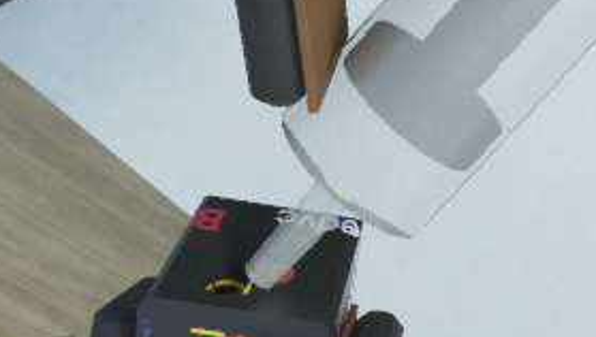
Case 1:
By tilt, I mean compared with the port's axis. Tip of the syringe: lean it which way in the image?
Right

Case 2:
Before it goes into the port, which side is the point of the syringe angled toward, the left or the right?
It's angled toward the left.

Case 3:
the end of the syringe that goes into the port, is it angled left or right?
left

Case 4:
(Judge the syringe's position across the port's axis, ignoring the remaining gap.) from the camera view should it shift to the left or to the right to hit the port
to the left

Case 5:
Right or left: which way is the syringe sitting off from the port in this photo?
right

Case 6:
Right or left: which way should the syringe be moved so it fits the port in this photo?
left

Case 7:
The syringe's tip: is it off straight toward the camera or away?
Toward, by 4°.

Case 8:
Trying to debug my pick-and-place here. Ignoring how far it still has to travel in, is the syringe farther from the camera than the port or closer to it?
Closer

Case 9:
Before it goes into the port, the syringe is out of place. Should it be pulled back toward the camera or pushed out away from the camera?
Pushed out

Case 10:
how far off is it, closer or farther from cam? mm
closer, 1.2 mm
